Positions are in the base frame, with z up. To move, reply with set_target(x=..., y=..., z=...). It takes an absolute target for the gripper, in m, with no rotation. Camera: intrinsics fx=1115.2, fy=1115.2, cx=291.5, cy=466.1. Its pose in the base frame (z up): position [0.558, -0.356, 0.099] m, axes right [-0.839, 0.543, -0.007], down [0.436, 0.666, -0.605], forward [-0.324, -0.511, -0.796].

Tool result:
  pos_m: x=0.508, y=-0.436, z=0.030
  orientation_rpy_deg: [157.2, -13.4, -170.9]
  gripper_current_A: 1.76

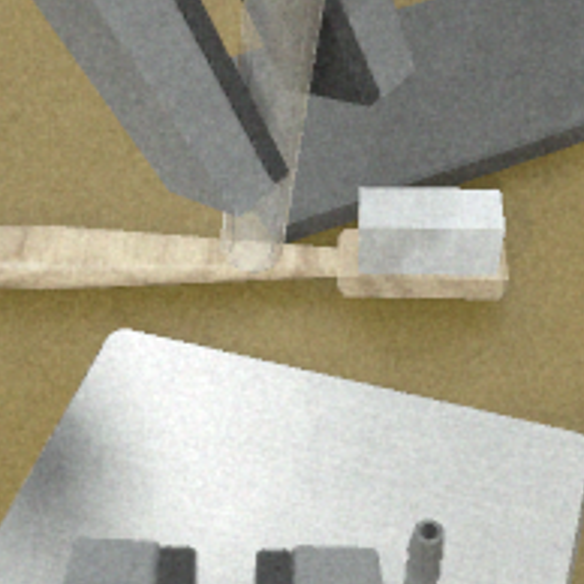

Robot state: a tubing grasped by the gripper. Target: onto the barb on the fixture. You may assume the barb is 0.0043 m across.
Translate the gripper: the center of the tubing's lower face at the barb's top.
set_target(x=0.506, y=-0.403, z=0.012)
